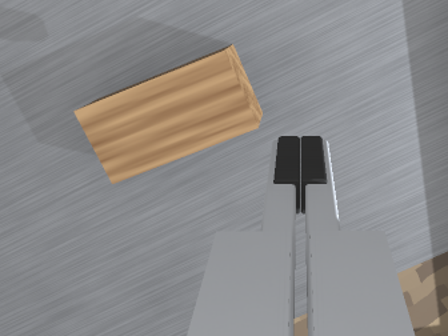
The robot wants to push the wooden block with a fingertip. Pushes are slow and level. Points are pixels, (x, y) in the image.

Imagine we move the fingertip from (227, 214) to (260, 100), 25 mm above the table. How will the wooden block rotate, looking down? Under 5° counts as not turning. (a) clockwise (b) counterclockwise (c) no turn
b

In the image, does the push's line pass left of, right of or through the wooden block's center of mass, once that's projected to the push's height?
Right of it
